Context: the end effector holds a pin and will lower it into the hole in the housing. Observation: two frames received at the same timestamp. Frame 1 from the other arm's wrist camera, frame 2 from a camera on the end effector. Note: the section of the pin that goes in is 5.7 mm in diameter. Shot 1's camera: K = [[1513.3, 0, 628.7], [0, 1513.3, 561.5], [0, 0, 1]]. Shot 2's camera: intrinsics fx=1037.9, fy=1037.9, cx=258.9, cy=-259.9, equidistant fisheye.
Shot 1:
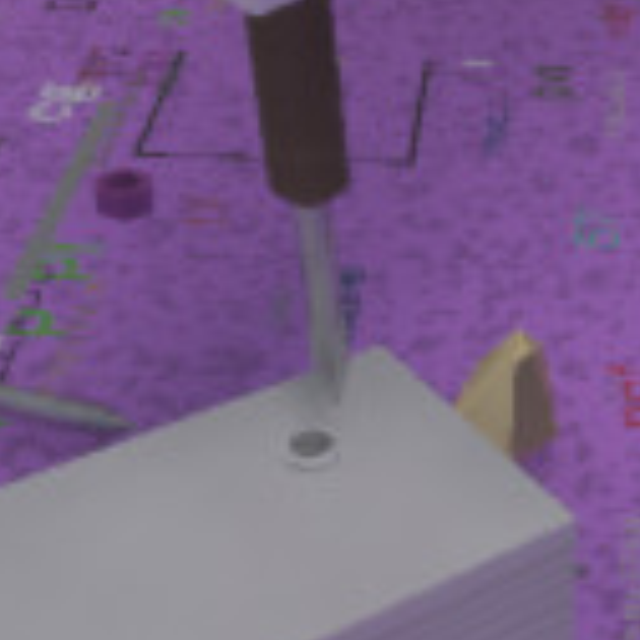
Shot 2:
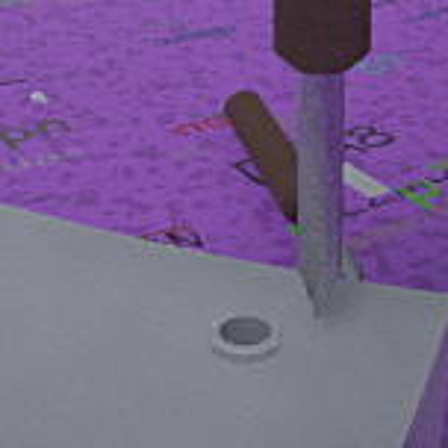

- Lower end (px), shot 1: [336, 405]
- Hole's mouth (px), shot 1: [310, 443]
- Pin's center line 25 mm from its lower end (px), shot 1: [319, 267]
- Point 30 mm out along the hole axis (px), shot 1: [290, 272]
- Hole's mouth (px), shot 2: [245, 330]
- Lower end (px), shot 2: [318, 316]
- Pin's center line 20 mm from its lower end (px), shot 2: [320, 187]
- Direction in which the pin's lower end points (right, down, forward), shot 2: [0.01, 1.00, 0.06]
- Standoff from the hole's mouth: 0.2 mm
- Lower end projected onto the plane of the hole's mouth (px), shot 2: [318, 317]
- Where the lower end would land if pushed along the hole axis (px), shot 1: [336, 406]
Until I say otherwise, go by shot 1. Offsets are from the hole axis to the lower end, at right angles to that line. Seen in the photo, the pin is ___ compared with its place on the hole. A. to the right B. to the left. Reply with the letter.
A
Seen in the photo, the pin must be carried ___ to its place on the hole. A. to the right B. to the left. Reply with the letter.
B
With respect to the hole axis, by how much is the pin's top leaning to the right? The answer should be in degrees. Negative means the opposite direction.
-0.8
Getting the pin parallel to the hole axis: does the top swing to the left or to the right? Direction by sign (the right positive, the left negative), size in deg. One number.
0.8
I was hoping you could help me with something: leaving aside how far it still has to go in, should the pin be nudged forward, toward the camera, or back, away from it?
forward
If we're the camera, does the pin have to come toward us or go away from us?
toward us
